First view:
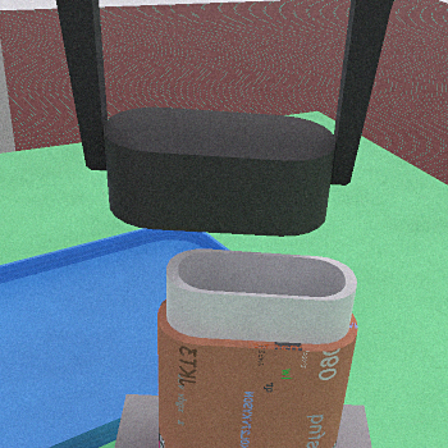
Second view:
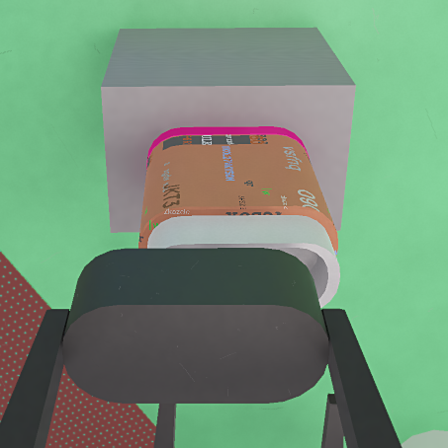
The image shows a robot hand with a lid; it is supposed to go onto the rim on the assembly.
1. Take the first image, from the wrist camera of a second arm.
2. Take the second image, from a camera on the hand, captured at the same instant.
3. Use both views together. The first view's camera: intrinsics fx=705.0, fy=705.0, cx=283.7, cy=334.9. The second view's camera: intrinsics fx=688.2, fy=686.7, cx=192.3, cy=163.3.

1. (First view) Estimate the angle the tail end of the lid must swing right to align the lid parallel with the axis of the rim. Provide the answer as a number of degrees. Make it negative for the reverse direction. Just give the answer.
+1

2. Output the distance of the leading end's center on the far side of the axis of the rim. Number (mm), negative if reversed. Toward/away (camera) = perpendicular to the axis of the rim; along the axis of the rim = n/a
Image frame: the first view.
+7

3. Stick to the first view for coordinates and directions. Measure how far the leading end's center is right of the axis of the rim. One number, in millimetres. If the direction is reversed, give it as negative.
-14

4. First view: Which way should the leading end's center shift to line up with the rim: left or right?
Right

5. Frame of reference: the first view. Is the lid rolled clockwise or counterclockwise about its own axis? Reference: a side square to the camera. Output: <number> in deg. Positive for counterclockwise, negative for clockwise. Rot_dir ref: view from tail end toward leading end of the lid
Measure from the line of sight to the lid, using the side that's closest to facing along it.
-2

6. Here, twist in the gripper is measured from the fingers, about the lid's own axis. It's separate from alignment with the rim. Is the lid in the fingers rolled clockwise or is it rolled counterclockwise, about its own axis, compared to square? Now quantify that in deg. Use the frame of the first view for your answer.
0°

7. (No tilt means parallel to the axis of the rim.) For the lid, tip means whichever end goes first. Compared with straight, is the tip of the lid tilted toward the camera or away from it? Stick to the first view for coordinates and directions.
The tip is tilted 2° away from the camera.

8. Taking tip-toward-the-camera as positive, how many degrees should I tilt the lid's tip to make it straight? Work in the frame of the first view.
2 degrees
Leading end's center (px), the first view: x=219, y=206
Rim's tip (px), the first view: x=262, y=273
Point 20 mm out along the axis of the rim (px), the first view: x=268, y=213
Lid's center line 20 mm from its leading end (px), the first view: x=221, y=141
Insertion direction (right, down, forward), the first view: [-0.09, 0.80, 0.59]
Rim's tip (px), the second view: x=242, y=280
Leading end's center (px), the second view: x=195, y=295
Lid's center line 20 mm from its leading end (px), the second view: x=195, y=348
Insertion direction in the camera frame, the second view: [-0.01, -0.44, 0.90]
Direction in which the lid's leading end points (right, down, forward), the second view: [0.00, -0.47, 0.88]
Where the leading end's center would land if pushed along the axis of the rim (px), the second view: x=194, y=259
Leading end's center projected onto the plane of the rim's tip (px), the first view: x=217, y=257

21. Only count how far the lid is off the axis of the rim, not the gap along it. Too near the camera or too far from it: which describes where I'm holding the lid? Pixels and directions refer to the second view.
Too near the camera.

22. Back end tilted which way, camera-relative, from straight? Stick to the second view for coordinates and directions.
Away from the camera.

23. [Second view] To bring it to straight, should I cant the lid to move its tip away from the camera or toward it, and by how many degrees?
Tip away from the camera, 2°
